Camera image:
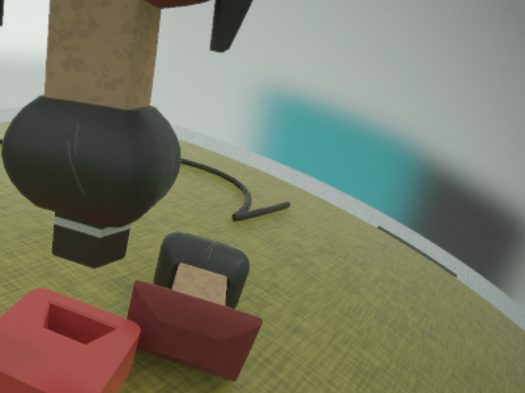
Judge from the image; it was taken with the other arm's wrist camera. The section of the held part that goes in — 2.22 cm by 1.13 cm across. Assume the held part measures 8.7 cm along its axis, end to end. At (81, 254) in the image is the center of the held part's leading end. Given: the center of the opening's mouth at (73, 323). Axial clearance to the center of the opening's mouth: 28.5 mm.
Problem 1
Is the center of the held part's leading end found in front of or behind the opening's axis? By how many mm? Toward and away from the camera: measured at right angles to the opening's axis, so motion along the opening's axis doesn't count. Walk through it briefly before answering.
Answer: Tip at (81, 254), opening at (73, 323)
Gap along the axis ≈ 28.5 mm
Pushed straight in, it lands at (71, 333)
Its miss has a component of 9.8 px toward the viewer
Scale that way ≈ 1.86 px/mm
Offset = 9.8 / 1.86 = 5.3 mm
Answer: in front, 5.3 mm

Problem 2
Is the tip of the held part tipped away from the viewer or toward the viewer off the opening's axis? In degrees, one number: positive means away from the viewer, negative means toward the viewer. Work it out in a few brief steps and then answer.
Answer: If it were straight, the held part would be seen about 63° from end-on
It's seen about 63° from end-on
Its upper end leans 63 - 63 = 0°
Answer: 0

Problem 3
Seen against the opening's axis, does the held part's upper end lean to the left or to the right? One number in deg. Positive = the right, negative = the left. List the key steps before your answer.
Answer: Tip at (81, 254)
50 mm back along its center line: (101, 75)
If it were straight, that would be at (101, 75)
The difference has a component of 0.0 px to the left
At about 4.21 px/mm, that's 0.0 / 4.21 = 0.0 mm
Its upper end leans asin(0.0 / 50) = 0° that way
Answer: 0

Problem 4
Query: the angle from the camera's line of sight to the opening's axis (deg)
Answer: 53°

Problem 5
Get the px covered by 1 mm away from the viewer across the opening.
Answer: 1.8
